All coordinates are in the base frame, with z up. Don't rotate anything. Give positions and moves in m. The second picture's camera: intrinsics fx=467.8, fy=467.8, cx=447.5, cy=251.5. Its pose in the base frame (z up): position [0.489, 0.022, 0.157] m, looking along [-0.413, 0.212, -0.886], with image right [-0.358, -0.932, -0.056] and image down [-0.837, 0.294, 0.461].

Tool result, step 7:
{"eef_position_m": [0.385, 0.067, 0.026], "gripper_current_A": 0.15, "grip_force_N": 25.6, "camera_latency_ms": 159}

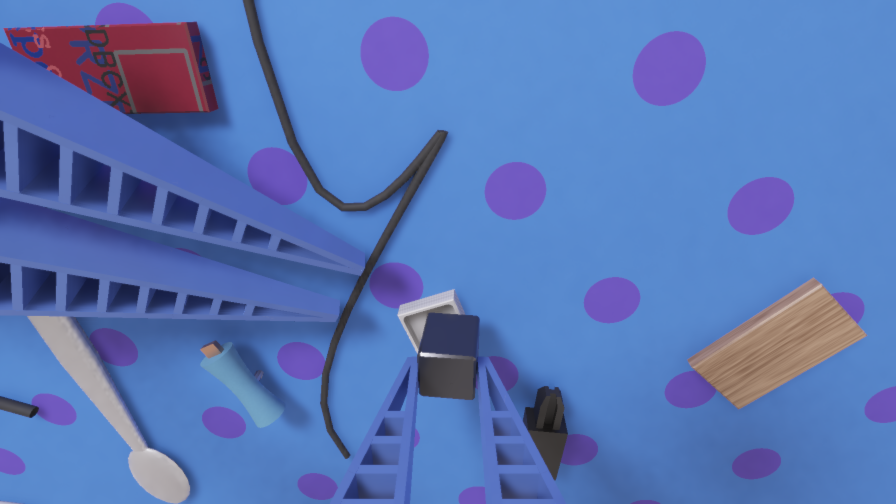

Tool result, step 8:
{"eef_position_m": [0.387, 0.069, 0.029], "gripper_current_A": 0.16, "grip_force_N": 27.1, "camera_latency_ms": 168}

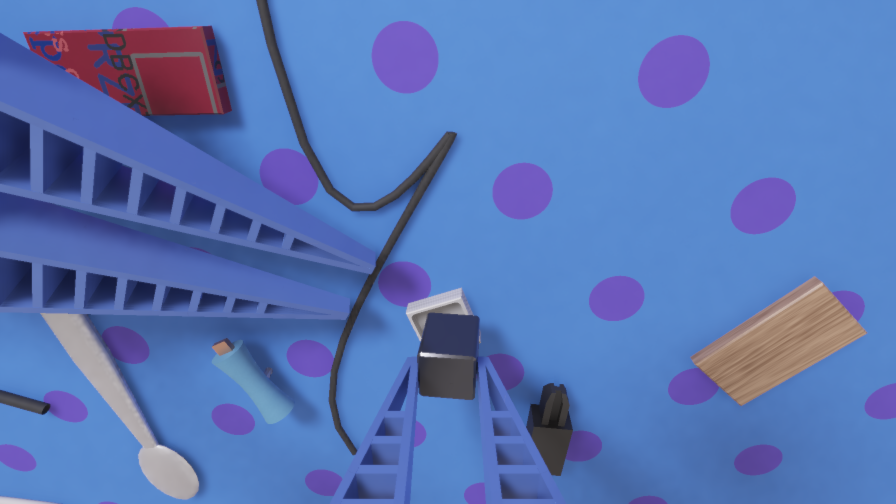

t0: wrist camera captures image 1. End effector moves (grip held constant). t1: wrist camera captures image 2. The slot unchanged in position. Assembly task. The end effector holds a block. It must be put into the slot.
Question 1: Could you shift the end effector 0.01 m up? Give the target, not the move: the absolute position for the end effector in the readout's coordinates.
[0.387, 0.069, 0.039]

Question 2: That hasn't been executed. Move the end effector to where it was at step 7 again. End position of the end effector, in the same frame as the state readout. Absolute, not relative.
[0.385, 0.067, 0.026]

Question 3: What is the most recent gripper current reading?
0.16 A

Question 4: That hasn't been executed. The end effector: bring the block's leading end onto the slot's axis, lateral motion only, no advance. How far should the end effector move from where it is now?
[-0.001, 0.005, 0.000]
